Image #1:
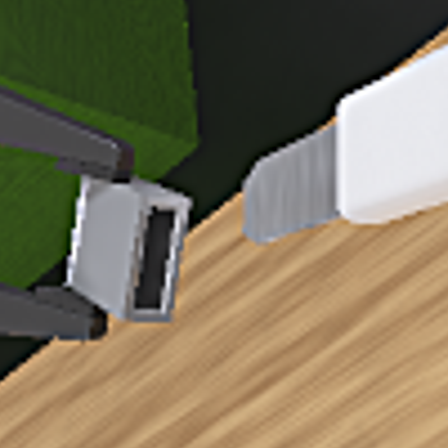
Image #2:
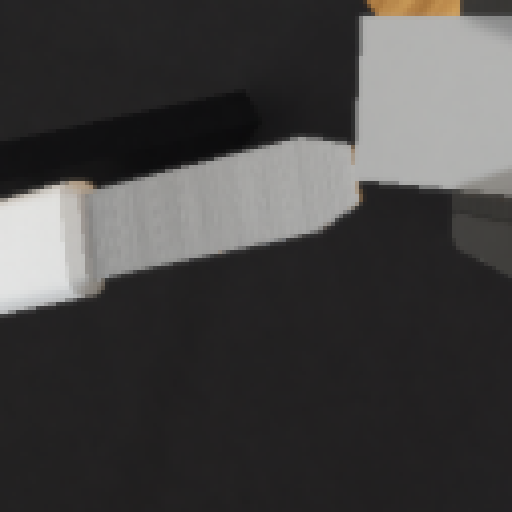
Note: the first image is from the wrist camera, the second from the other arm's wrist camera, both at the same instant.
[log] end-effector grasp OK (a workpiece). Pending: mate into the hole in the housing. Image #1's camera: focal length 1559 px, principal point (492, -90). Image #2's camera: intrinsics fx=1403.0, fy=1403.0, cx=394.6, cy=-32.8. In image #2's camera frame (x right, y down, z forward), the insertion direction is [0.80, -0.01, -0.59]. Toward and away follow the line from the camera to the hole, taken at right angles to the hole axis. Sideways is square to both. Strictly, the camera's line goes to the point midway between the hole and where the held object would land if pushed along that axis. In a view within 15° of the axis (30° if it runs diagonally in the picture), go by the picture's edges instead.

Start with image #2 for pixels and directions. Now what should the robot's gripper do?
Tilt the workpiece's tail end 15° up in the image and 4° away from the camera, pivoting on its tip. Turn it 2° clockwise, as seen from its tail end. Move the workpiece 10 mm up in the image and 10 mm towards the camera. Then guide it straight in.

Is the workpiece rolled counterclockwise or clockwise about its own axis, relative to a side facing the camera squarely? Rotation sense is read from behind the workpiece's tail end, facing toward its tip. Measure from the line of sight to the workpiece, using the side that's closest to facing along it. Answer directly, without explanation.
Counterclockwise

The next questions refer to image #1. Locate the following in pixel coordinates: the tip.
(245, 208)

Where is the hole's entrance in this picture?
(156, 259)

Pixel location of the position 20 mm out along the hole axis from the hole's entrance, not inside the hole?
(197, 280)

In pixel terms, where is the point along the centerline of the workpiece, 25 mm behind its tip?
(297, 187)

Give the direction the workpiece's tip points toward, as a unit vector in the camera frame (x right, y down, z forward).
[-0.45, 0.29, 0.84]

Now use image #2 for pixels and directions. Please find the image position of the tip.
(356, 173)

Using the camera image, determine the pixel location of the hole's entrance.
(378, 97)

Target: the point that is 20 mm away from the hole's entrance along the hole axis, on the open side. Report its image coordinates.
(262, 91)

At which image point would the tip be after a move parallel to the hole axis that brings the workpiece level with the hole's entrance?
(418, 179)

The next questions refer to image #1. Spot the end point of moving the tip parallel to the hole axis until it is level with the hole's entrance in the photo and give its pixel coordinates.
(221, 200)

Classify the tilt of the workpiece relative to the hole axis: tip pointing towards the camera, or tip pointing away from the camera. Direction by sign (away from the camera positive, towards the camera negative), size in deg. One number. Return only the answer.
9
